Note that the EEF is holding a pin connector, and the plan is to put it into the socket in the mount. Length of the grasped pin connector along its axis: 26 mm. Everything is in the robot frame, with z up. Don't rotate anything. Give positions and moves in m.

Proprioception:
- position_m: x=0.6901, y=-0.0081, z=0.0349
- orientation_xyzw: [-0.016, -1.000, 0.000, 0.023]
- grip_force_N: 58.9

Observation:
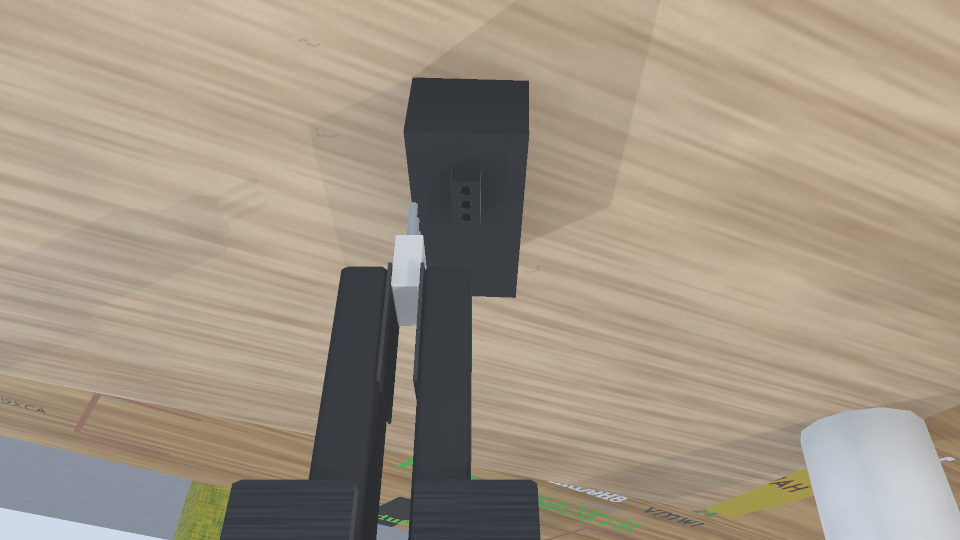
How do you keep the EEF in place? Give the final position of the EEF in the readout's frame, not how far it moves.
x=0.6901, y=-0.0081, z=0.0349
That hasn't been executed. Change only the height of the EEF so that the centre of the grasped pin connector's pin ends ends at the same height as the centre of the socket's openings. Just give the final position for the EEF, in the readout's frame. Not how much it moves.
x=0.6901, y=-0.0081, z=0.0242
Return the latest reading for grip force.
58.9 N
